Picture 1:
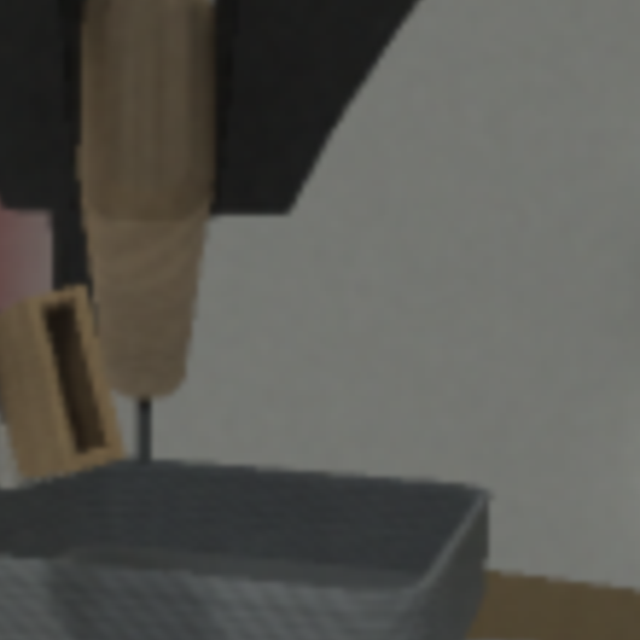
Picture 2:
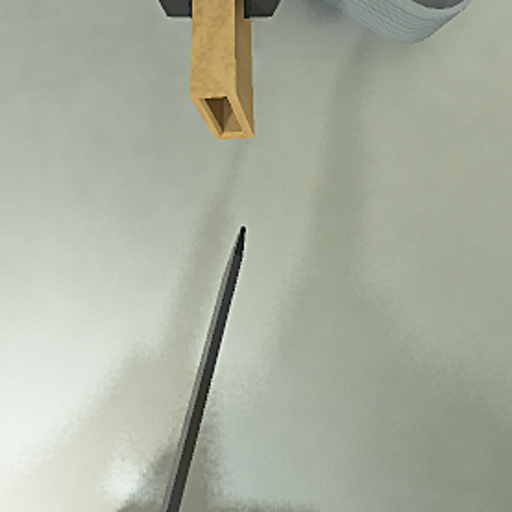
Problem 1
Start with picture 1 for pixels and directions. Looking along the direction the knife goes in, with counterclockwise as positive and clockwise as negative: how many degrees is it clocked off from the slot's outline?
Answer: -16°
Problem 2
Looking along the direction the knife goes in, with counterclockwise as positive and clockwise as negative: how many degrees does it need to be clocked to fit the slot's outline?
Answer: 16°
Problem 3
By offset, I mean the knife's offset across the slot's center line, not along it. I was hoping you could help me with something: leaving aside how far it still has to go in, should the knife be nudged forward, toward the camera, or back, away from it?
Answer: forward
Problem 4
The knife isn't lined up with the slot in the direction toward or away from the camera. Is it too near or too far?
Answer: Too far
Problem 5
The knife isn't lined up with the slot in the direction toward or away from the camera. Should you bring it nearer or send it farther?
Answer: Nearer
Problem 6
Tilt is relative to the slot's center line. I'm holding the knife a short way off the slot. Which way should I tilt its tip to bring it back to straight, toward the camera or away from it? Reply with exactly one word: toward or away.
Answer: toward
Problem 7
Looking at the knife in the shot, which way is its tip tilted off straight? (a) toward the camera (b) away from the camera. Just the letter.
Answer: b
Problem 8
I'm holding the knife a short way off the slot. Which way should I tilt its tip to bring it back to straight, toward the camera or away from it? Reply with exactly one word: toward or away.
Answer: toward
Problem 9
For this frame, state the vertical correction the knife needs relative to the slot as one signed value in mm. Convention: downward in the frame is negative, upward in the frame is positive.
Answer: +7.1 mm
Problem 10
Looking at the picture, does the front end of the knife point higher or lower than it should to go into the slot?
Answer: lower
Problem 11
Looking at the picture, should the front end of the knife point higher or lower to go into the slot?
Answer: higher
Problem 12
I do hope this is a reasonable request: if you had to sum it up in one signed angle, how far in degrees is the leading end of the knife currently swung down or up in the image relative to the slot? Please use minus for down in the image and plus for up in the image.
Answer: -10°
